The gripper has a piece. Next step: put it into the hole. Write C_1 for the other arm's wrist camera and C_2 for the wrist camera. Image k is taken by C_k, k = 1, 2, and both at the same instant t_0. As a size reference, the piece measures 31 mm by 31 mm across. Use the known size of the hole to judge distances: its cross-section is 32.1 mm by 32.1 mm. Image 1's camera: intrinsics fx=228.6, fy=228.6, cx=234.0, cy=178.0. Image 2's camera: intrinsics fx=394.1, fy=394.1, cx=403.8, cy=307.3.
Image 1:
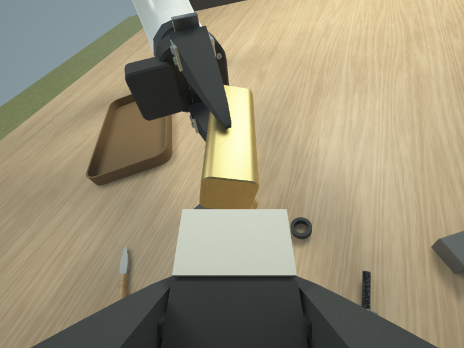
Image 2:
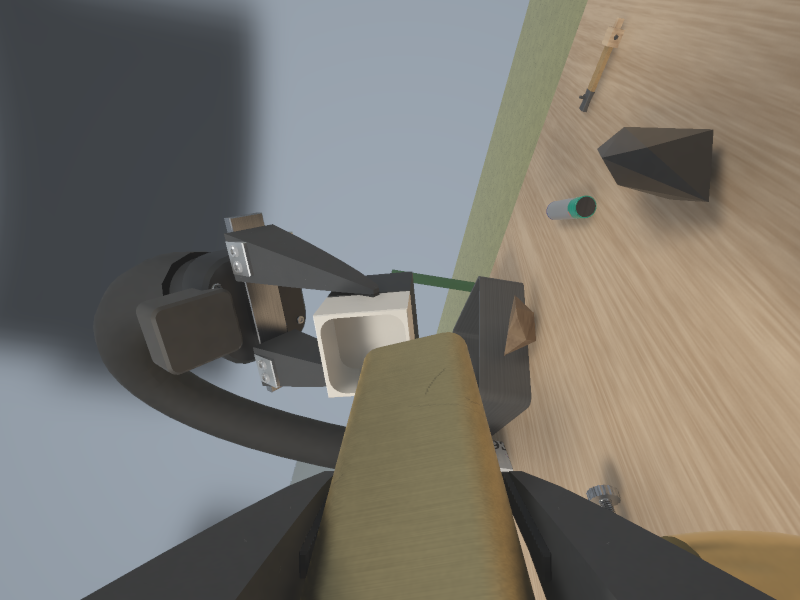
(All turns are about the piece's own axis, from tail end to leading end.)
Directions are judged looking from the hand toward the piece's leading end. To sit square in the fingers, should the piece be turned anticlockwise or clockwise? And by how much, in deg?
clockwise, 13°

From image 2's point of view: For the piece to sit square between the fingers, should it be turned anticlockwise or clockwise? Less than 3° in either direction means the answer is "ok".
clockwise

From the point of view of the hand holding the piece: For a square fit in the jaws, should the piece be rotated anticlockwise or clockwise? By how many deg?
clockwise, 13°
